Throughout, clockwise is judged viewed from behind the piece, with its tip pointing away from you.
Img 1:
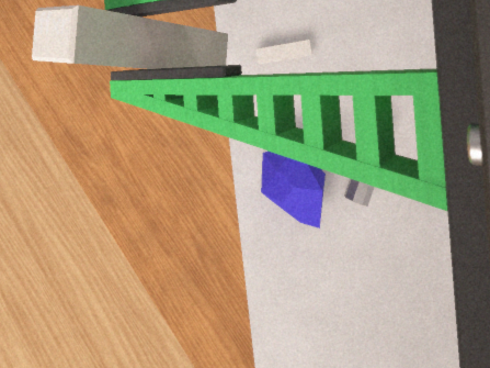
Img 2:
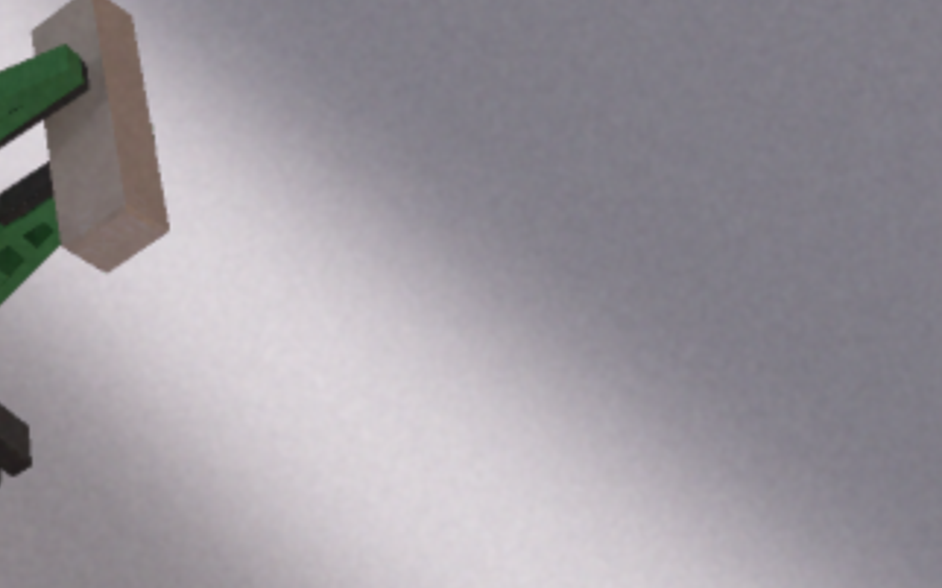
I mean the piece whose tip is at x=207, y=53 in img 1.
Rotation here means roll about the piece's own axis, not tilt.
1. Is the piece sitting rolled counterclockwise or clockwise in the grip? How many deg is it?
5° clockwise
